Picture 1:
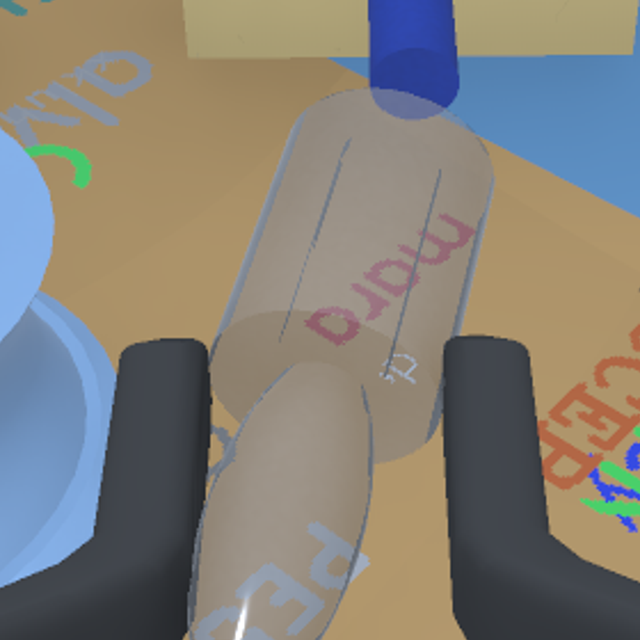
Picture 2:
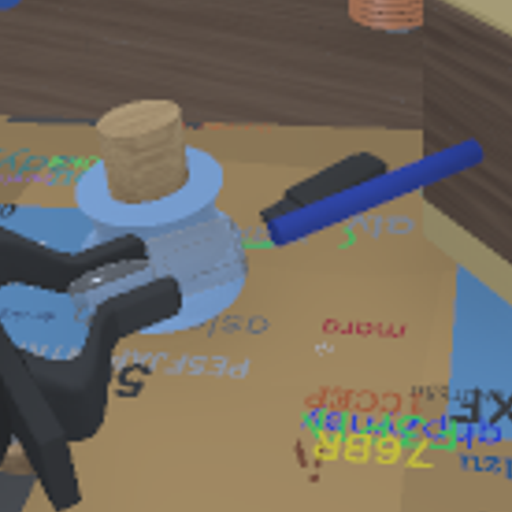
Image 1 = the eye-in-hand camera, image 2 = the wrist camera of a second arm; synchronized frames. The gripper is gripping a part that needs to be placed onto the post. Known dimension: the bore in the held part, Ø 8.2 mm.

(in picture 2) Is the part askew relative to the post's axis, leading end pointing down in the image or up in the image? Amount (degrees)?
4.8° down
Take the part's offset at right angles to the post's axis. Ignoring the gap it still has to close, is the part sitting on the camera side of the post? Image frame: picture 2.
No
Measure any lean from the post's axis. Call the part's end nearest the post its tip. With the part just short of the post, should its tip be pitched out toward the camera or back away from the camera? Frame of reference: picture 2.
Back away from the camera
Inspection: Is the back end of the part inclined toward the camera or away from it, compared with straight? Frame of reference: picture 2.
The back end is inclined 12.6° away from the camera.
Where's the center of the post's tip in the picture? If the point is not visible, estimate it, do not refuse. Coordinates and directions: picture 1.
(414,84)
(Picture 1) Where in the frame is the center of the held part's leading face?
(390,166)
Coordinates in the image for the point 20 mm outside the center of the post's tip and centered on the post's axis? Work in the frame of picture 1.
(422,244)
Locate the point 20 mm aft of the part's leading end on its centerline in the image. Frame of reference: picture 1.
(333,355)
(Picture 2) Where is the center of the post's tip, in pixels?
(274,234)
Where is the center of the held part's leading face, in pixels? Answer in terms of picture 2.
(238,245)
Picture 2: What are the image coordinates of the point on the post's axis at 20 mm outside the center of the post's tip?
(208,261)
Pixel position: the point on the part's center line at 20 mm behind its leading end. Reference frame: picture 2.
(166,268)
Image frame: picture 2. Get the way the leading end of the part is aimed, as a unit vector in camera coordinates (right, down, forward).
[0.93, -0.29, 0.21]
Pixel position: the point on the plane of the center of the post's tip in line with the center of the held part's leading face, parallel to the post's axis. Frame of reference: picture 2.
(270,232)
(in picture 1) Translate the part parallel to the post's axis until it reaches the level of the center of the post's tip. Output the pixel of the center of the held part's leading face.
(388,91)
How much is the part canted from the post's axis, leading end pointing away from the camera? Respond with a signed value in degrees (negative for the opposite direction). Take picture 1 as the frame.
-3.8
